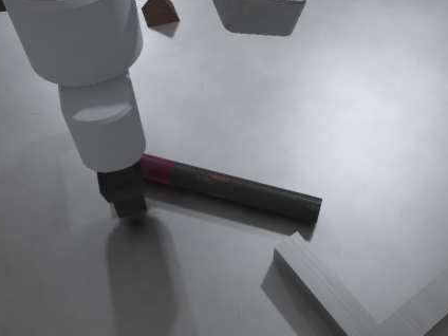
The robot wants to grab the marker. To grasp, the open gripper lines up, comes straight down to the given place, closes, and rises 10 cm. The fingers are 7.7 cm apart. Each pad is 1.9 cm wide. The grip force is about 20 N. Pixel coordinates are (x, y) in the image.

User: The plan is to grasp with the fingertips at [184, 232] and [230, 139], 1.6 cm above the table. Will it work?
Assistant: No.
